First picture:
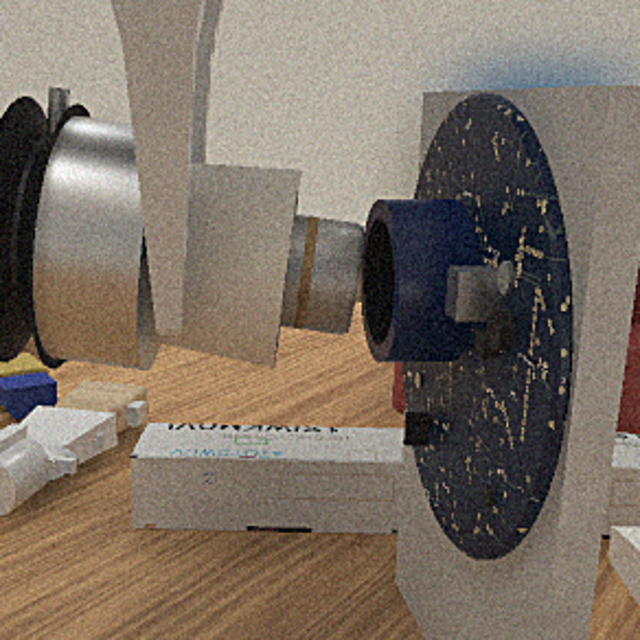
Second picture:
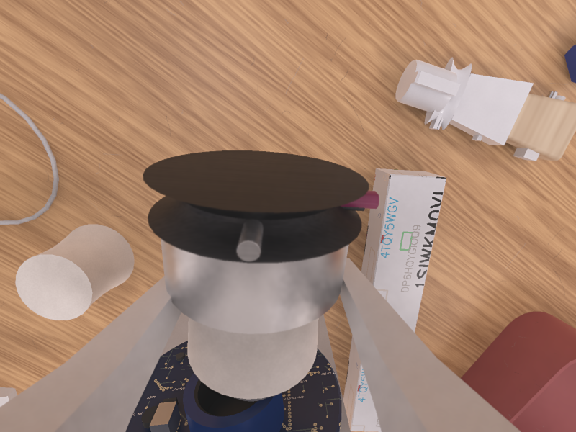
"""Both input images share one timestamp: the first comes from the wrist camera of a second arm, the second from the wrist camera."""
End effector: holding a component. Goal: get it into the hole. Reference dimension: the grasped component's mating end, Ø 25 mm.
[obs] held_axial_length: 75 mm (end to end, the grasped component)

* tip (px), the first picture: [355, 280]
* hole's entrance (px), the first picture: [378, 282]
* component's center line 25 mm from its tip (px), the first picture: [244, 264]
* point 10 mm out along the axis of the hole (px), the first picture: [332, 282]
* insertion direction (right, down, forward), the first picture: [0.99, -0.03, 0.15]
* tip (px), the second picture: [252, 370]
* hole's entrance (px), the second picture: [232, 382]
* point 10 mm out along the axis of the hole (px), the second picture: [227, 360]
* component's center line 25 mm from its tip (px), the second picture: [254, 316]
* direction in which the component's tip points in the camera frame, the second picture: [-0.07, 0.92, 0.39]
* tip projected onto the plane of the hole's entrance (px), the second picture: [254, 377]
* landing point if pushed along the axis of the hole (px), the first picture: [369, 280]
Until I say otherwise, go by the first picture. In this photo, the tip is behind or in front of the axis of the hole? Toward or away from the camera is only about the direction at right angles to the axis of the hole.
behind
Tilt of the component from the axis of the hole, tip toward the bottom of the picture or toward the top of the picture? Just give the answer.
down
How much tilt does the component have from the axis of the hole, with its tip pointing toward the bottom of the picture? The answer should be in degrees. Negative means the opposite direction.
9
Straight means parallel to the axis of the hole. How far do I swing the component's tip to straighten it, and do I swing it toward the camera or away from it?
9°, away from the camera
